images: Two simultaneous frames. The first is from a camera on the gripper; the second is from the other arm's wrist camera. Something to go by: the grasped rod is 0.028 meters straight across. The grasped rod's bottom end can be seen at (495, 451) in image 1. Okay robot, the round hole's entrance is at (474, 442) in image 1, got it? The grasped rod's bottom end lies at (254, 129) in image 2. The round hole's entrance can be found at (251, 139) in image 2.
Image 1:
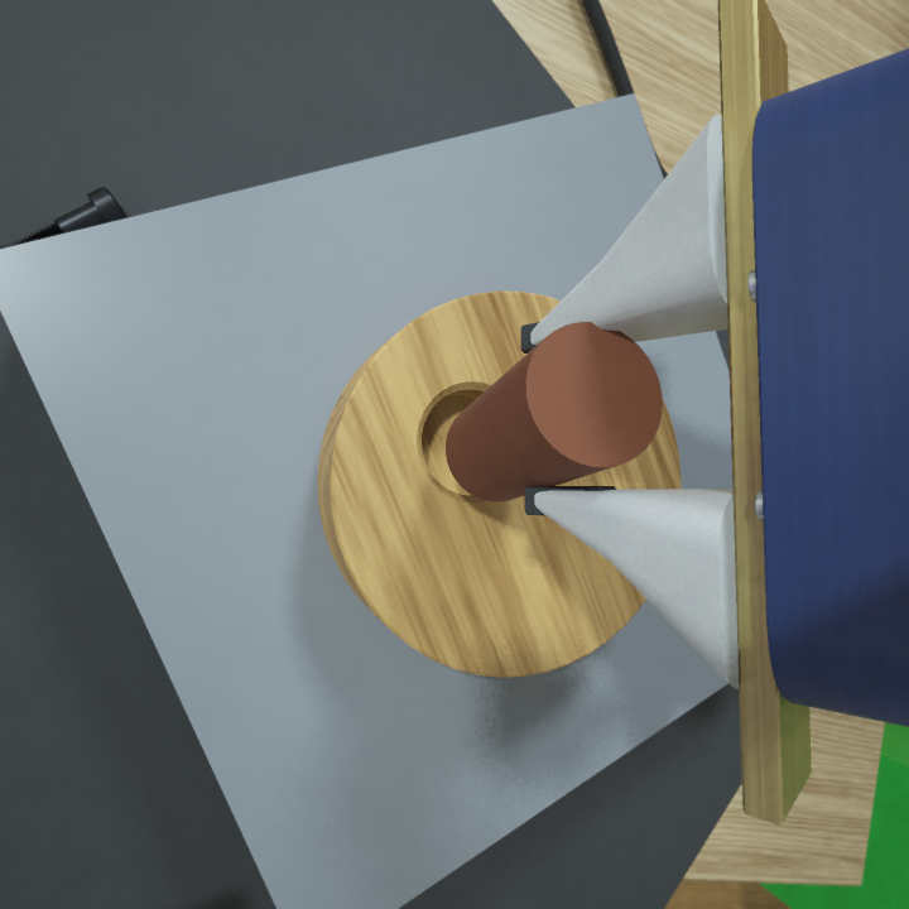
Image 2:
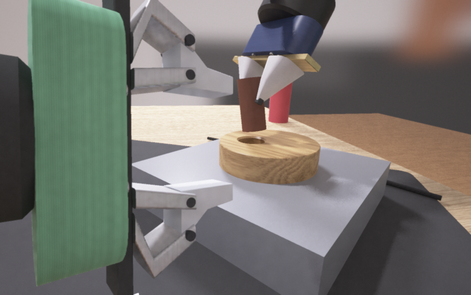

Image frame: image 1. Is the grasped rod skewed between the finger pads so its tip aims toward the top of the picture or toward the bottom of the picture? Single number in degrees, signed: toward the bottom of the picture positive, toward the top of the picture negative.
9
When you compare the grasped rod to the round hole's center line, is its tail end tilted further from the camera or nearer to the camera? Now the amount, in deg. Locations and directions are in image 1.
3° nearer
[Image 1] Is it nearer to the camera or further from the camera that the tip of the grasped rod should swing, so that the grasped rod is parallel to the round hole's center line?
nearer
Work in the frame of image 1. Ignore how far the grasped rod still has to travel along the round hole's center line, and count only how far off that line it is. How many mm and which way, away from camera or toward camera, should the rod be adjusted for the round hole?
0.6 mm toward the camera.
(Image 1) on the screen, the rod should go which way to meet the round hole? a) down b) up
b
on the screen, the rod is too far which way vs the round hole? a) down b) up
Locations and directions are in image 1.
a
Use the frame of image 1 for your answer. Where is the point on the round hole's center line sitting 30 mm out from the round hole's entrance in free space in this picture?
(520, 436)
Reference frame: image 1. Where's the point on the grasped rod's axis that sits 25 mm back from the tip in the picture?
(529, 431)
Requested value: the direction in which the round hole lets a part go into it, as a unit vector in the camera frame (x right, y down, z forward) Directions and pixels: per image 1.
[-0.34, 0.03, 0.94]
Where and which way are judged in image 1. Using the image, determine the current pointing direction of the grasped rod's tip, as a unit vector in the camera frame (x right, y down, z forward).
[-0.27, 0.18, 0.95]
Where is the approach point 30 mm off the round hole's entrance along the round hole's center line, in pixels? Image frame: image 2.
(253, 114)
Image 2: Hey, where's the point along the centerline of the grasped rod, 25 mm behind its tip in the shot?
(252, 108)
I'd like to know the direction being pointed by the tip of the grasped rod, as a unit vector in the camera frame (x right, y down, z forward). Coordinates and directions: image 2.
[0.11, 0.97, 0.20]
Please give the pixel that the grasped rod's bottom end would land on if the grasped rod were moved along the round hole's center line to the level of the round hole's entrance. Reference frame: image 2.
(253, 140)
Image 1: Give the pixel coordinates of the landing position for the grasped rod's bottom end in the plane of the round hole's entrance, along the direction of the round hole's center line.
(477, 452)
